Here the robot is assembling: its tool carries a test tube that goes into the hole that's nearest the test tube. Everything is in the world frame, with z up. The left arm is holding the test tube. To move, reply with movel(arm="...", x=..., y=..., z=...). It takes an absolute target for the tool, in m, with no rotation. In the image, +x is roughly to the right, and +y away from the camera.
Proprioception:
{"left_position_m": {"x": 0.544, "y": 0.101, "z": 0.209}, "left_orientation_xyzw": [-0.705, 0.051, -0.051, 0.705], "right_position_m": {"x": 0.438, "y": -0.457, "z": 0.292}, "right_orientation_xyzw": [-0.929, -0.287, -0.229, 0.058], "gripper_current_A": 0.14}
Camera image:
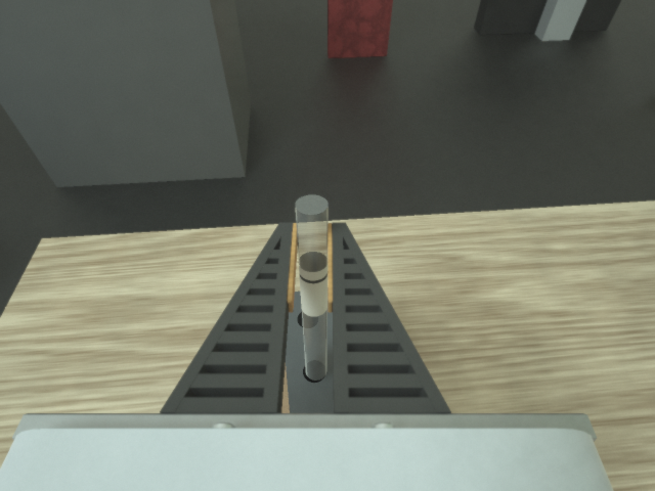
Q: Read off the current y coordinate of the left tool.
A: 0.101

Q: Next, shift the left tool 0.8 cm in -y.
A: movel(arm="left", x=0.544, y=0.093, z=0.209)

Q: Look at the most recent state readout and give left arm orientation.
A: [-0.705, 0.051, -0.051, 0.705]
